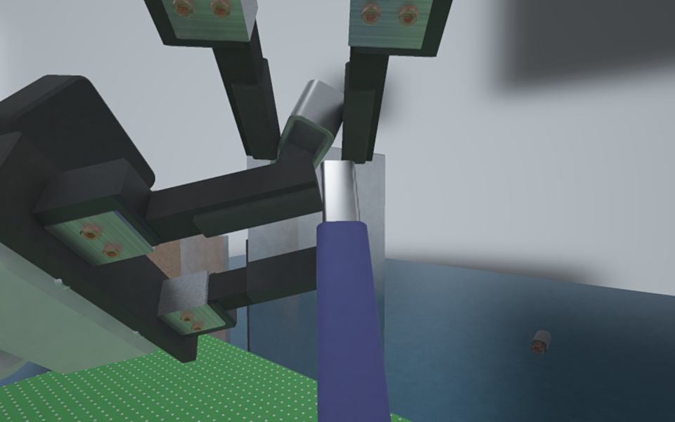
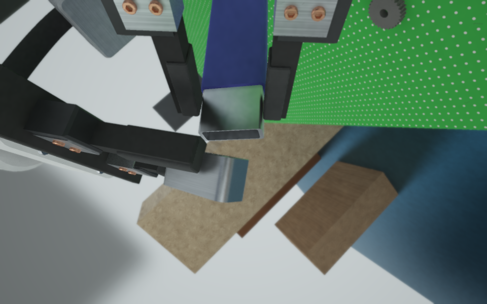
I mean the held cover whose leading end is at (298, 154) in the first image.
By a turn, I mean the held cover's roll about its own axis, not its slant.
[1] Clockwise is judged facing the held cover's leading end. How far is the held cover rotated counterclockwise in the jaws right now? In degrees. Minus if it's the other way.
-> -21

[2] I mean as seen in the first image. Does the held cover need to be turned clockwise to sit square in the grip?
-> no

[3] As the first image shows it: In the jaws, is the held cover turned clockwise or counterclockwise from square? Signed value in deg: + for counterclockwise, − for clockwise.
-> -21
